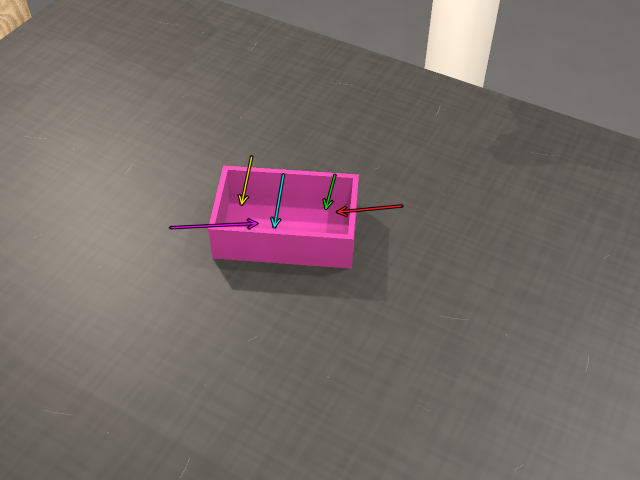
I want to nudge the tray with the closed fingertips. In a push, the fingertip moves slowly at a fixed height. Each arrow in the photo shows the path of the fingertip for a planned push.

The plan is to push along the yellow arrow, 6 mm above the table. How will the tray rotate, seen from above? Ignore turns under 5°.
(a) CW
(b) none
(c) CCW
c
